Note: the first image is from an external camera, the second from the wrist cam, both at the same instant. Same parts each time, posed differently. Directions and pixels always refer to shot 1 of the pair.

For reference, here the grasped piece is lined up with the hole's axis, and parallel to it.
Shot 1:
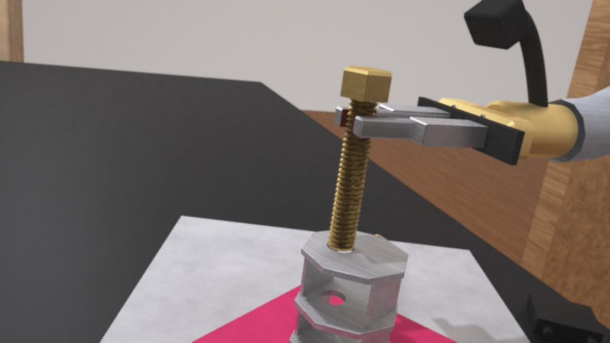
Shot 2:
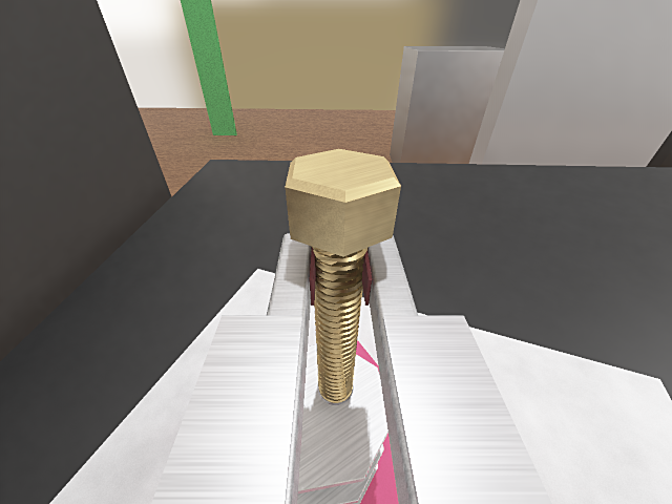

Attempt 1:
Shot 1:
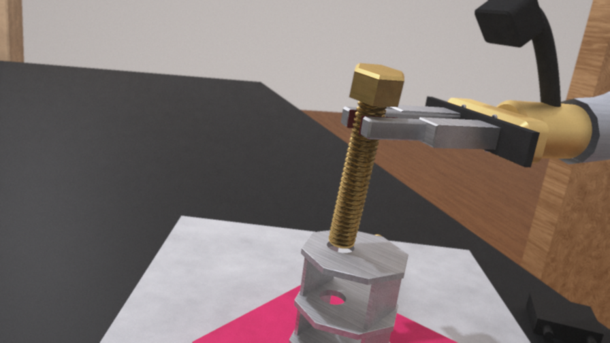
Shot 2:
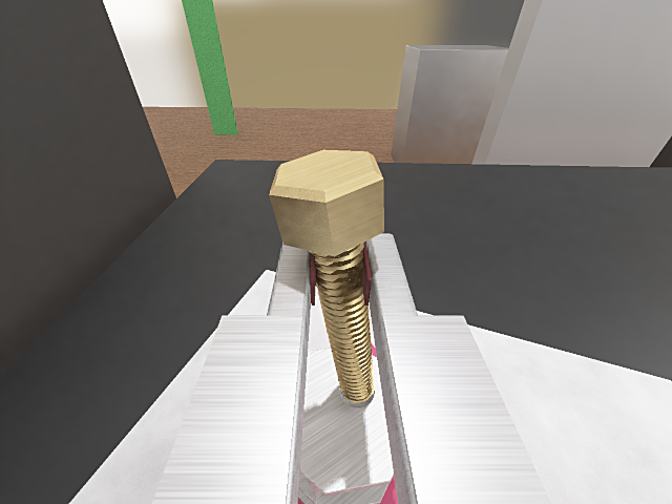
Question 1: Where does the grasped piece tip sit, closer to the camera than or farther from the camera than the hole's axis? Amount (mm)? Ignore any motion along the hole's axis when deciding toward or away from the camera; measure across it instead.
0.0 mm

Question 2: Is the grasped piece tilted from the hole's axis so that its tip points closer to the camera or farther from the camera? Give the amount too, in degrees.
7 degrees farther
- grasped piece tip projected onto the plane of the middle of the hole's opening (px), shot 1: (340,246)

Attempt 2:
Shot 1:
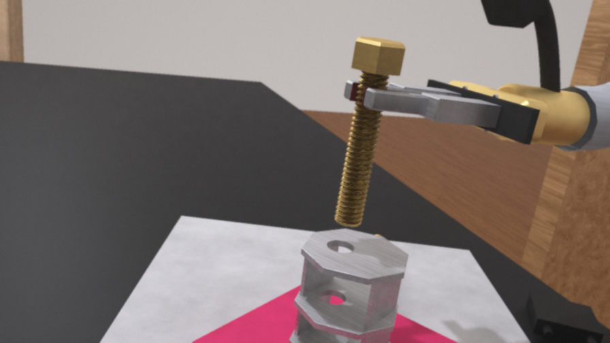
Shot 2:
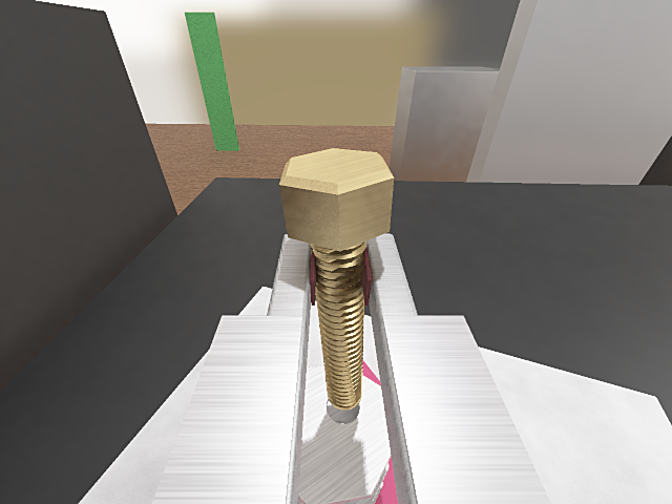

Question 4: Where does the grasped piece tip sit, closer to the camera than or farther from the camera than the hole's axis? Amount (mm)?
1.4 mm farther

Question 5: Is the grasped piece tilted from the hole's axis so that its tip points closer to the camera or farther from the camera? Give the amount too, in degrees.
3 degrees farther
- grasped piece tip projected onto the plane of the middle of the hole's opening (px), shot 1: (343,246)

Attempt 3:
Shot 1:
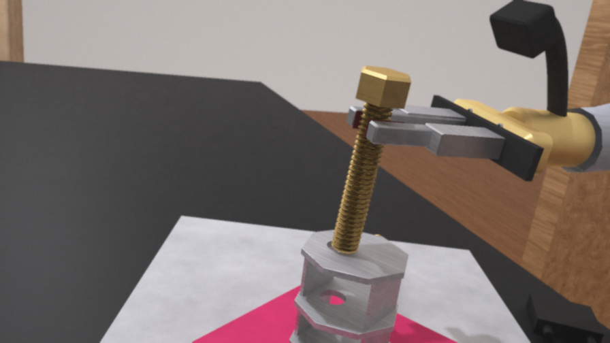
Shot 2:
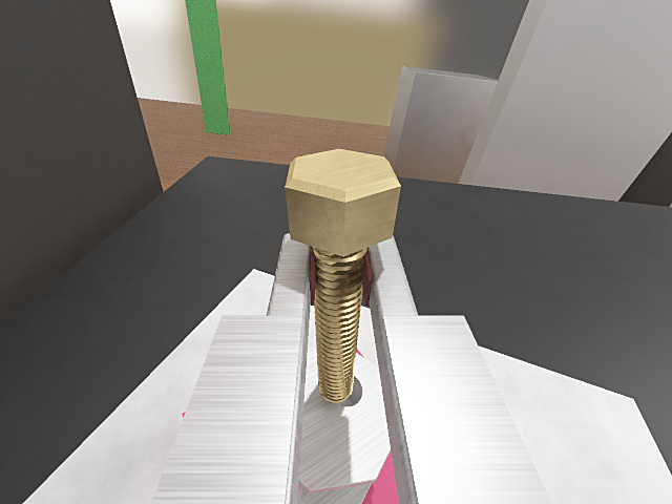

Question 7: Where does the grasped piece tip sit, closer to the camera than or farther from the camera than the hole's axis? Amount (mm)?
5.2 mm closer

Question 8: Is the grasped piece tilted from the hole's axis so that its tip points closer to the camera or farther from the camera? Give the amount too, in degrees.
4 degrees farther
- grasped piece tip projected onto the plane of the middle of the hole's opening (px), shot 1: (344,250)

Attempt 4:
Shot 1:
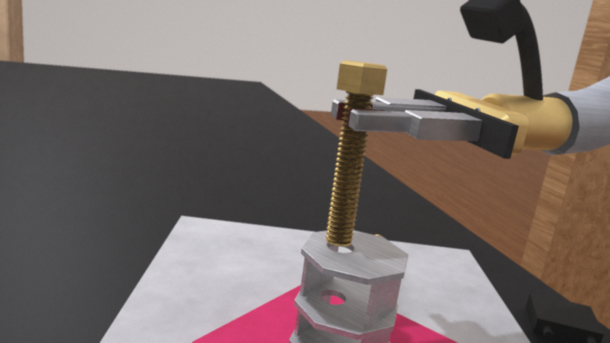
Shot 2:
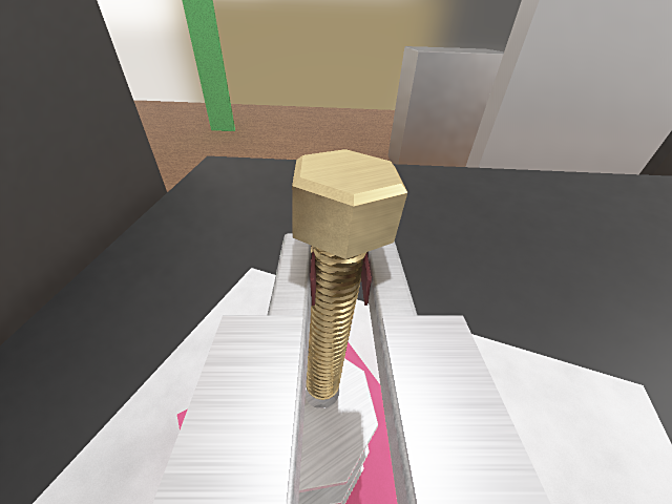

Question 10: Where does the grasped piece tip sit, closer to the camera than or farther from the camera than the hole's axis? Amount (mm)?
0.9 mm closer

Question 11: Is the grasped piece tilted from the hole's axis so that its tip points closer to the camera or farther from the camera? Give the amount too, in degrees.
3 degrees closer
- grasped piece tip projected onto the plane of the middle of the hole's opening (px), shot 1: (337,246)
